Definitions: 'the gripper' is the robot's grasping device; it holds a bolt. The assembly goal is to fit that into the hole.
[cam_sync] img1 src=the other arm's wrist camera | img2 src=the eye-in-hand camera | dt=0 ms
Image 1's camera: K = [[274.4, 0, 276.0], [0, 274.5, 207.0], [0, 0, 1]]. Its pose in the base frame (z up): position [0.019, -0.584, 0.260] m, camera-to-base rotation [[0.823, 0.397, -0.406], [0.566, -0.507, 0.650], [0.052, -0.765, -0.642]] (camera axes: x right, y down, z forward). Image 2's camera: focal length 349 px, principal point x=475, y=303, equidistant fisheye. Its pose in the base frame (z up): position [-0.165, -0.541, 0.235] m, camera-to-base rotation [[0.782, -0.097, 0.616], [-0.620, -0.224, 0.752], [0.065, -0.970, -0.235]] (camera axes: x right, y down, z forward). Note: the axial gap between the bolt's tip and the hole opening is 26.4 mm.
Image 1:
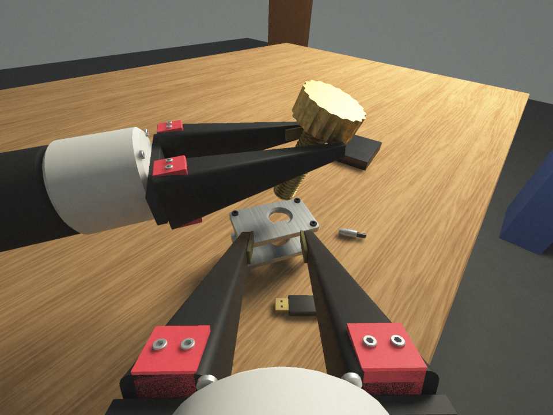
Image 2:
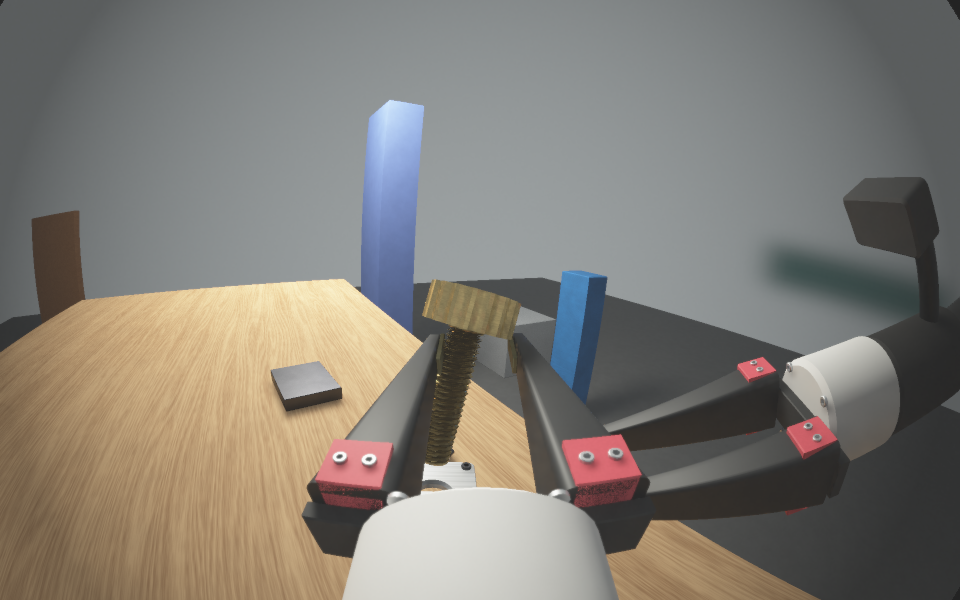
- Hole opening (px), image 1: x=279, y=215
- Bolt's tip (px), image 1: x=283, y=193
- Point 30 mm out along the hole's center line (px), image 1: x=281, y=190
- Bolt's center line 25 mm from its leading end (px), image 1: x=294, y=173
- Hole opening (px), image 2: x=432, y=493
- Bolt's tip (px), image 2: x=431, y=458
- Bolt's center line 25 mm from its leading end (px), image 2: x=442, y=417
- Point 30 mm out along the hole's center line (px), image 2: x=432, y=455
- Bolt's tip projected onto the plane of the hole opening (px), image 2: x=431, y=491
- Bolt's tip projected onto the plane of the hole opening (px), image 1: x=281, y=214
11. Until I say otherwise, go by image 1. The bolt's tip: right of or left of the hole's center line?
Right
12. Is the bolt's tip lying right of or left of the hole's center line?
Right
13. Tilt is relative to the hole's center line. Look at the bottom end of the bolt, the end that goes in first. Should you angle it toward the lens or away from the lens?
toward
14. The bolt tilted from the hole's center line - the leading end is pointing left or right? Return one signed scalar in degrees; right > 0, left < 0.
-18.6
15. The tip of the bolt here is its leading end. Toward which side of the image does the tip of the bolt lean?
Left
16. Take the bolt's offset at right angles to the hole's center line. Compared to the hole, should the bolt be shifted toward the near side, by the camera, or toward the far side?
Toward the near side, 2 mm.
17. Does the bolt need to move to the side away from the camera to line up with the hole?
No
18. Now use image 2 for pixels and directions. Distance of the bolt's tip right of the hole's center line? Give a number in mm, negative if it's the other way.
-1
